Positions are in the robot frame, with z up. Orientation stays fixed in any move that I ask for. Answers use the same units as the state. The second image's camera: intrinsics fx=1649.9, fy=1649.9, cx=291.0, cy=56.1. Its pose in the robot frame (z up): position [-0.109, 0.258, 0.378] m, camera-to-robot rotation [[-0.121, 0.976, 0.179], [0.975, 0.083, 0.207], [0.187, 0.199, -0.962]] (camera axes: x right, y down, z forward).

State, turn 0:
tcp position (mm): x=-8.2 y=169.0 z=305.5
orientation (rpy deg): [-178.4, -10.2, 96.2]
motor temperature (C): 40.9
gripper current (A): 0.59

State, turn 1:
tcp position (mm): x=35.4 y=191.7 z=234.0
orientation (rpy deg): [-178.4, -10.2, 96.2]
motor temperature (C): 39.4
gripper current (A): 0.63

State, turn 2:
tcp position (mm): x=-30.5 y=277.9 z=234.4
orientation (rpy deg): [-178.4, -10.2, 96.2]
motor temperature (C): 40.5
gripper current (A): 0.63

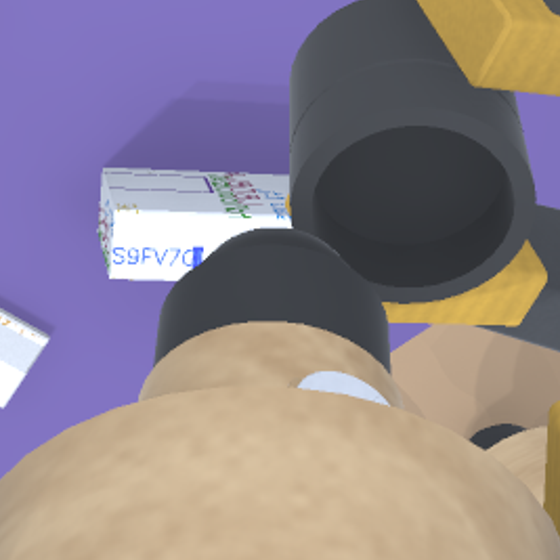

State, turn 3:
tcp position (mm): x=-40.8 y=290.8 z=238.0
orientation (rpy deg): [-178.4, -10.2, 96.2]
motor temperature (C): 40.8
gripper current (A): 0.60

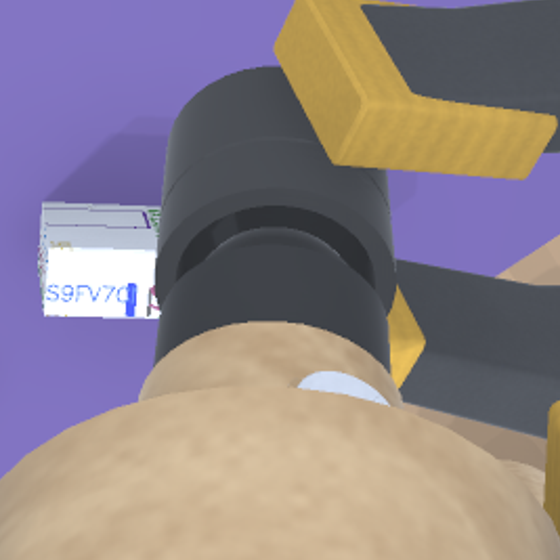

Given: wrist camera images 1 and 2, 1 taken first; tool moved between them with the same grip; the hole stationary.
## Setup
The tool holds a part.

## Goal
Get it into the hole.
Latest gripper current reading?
0.60 A

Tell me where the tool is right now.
x=-40.8 y=290.8 z=238.0

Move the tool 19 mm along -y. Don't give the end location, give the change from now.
x=0.0 y=-19.0 z=0.0

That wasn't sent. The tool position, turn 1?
x=35.4 y=191.7 z=234.0

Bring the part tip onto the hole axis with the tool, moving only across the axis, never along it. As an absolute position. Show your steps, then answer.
Now at x=-40.8 y=290.8 z=238.0
Move by x=0.5 y=0.1 z=-0.2
x: -40.8 + 0.5 = -40.3
y: 290.8 + 0.1 = 290.9
z: 238.0 - 0.2 = 237.8
=> x=-40.3 y=290.9 z=237.8
